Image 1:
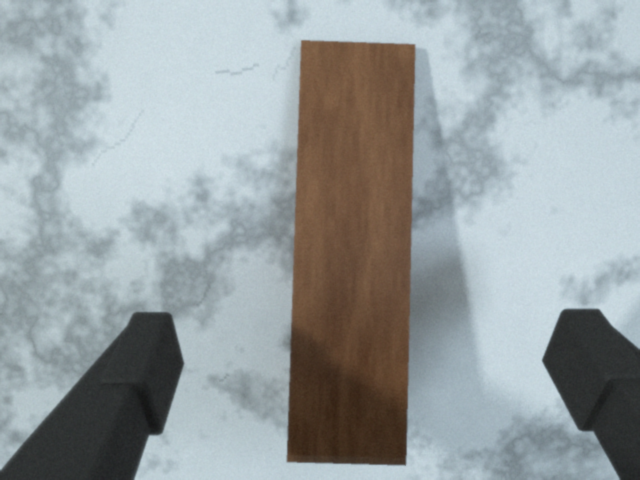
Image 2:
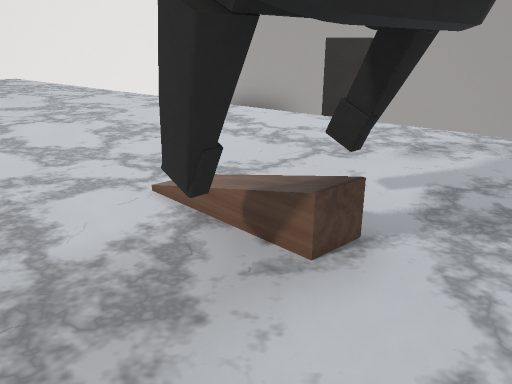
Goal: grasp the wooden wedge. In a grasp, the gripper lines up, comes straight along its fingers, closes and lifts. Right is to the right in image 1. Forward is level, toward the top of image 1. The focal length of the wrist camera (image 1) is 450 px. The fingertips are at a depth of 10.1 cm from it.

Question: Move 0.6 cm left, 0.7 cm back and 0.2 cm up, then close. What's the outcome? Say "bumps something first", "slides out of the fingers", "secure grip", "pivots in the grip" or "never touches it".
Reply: never touches it

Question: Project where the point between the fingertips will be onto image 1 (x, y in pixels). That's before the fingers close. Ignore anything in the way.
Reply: (337, 369)
